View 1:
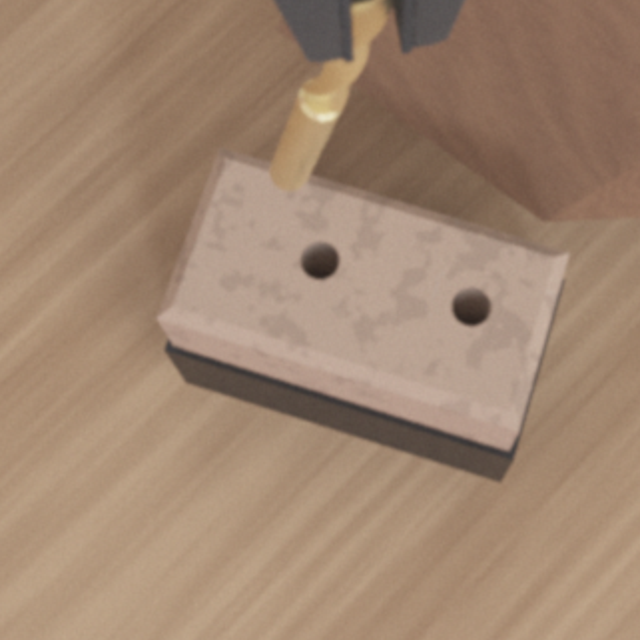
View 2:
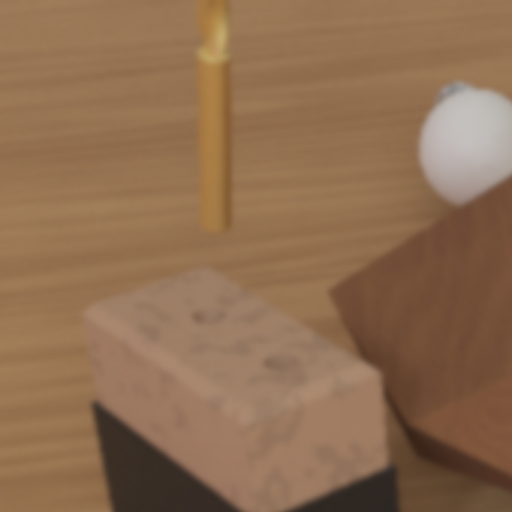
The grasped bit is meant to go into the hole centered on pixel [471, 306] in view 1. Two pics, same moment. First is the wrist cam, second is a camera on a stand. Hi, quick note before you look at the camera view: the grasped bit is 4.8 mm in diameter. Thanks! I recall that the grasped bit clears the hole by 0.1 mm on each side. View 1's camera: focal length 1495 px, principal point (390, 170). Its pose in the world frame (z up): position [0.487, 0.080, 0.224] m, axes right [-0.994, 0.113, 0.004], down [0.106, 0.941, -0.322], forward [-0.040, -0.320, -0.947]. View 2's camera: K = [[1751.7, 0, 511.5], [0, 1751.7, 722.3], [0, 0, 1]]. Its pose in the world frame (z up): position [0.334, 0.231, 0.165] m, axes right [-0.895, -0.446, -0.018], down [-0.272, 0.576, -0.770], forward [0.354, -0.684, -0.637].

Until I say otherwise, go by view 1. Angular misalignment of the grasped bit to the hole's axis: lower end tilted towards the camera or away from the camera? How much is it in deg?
away, 3 degrees
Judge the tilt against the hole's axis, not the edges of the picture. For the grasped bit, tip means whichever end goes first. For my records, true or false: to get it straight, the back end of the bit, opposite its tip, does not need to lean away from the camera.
False
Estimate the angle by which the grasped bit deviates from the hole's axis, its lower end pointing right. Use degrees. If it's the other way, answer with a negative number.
-10
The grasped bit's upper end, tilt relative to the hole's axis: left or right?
right
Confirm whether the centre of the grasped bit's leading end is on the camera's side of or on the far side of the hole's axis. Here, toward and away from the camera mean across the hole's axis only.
far side
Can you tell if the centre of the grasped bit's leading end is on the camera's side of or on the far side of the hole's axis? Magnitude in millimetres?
far side, 14.1 mm
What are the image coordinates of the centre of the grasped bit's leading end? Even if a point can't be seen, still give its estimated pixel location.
(288, 173)
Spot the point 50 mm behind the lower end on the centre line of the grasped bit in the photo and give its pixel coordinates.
(356, 20)
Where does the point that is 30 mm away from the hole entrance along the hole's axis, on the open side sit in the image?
(486, 240)
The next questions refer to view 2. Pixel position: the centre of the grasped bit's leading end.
(216, 226)
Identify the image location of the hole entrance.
(280, 362)
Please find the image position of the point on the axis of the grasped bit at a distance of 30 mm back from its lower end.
(213, 41)
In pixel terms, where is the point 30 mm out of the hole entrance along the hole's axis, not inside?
(258, 165)
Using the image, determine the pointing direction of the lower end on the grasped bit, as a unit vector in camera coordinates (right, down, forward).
[-0.11, 0.67, 0.73]
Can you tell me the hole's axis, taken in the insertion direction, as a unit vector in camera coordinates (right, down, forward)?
[0.02, 0.77, 0.64]
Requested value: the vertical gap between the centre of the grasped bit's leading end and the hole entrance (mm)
10.8 mm
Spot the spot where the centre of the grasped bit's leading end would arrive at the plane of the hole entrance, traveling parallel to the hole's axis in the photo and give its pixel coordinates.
(225, 291)
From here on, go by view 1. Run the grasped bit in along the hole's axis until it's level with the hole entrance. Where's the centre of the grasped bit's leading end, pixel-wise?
(293, 200)
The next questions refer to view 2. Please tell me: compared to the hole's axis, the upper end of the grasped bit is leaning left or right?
right
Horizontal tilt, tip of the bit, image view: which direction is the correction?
Right
